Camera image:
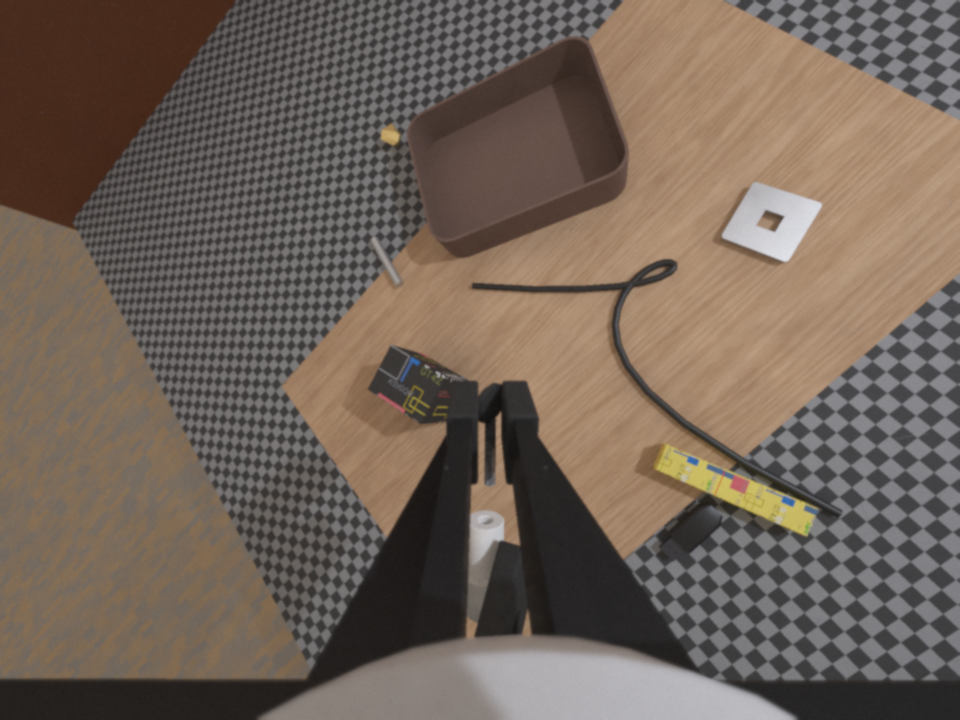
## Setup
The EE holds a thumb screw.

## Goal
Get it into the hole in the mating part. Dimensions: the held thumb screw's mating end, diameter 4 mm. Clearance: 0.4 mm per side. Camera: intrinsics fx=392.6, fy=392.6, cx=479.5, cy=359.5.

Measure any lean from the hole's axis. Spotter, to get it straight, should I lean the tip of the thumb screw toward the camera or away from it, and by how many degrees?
Toward the camera, 8°
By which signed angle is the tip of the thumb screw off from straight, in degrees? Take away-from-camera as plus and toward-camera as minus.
+8°
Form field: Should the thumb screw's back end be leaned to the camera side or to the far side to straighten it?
The back end should be leaned 8° to the far side.
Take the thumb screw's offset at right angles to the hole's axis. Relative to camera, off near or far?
Far
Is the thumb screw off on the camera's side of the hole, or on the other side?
the other side
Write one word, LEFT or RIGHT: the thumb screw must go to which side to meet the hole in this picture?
LEFT
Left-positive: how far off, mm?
-1.5 mm
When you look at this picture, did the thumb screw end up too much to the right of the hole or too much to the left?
right
